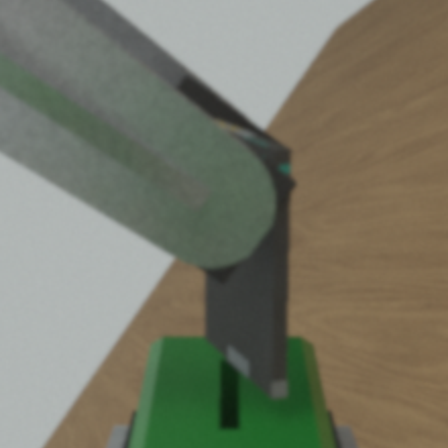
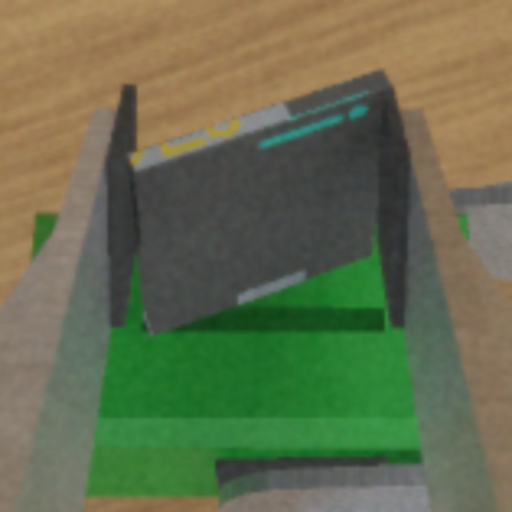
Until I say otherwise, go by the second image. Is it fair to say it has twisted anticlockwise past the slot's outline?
Yes
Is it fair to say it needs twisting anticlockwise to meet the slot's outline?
No
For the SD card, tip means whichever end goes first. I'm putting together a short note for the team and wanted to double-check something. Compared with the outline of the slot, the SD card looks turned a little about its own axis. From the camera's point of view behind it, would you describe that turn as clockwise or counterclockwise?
Counterclockwise
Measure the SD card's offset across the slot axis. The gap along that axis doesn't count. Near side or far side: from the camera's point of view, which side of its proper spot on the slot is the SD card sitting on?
Far side
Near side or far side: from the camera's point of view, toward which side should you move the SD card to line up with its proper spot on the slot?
Near side
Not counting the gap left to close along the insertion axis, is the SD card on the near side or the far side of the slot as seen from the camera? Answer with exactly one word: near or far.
far
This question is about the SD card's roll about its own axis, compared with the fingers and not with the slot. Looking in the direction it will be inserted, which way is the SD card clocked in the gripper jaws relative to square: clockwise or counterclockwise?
Counterclockwise
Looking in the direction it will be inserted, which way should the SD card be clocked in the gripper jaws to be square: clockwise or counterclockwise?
Clockwise
